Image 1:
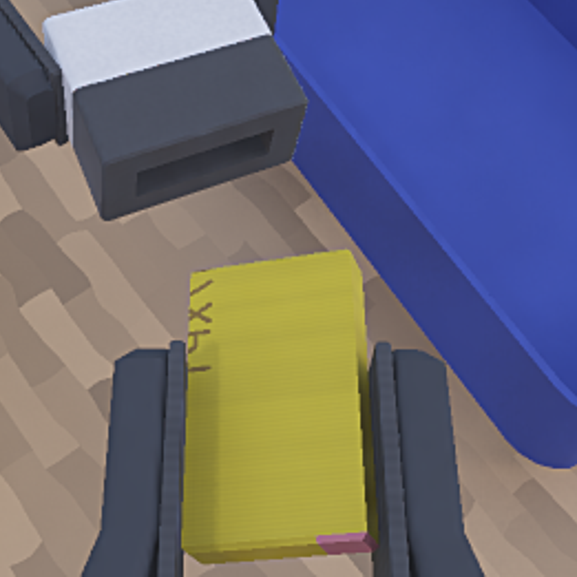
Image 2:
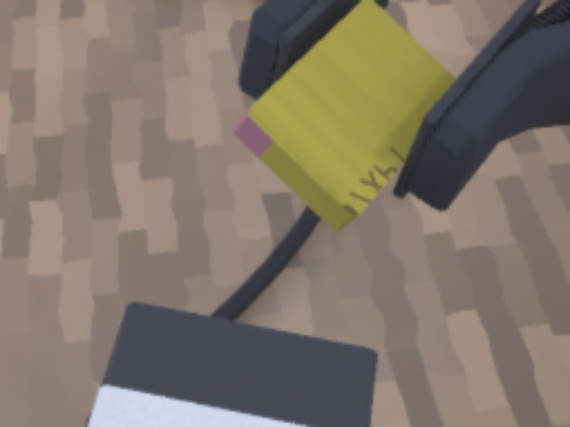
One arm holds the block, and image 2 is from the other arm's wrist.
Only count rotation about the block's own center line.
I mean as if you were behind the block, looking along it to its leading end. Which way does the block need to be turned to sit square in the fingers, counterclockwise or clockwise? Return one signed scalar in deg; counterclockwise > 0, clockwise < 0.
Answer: -18
